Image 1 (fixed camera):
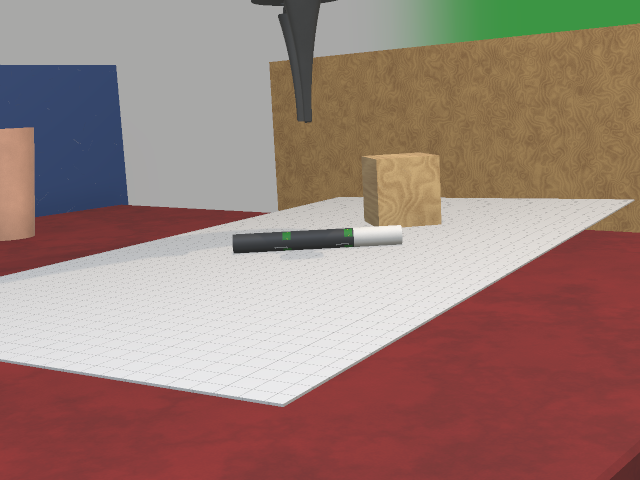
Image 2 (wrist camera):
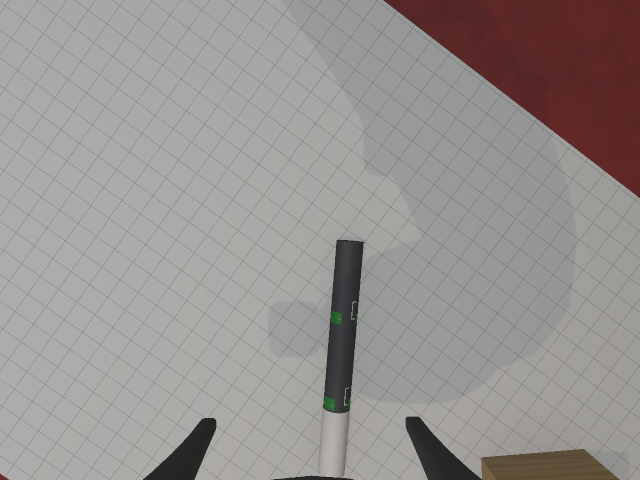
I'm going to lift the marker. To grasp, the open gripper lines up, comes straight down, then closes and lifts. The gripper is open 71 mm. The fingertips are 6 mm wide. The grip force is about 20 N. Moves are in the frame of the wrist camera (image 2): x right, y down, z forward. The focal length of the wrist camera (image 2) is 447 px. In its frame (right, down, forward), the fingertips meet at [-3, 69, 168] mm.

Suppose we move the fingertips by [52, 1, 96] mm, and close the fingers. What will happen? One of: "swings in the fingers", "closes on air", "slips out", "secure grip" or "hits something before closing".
hits something before closing

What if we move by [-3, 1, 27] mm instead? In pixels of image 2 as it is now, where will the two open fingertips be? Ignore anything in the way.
[224, 400] and [387, 399]

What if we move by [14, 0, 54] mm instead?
[270, 379] and [413, 378]

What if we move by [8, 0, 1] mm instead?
[239, 422] and [426, 420]

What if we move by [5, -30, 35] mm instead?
[246, 326] and [402, 325]

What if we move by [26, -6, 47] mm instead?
[294, 371] and [441, 370]

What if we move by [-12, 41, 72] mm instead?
[224, 446] and [356, 444]

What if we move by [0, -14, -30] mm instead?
[193, 417] and [423, 415]
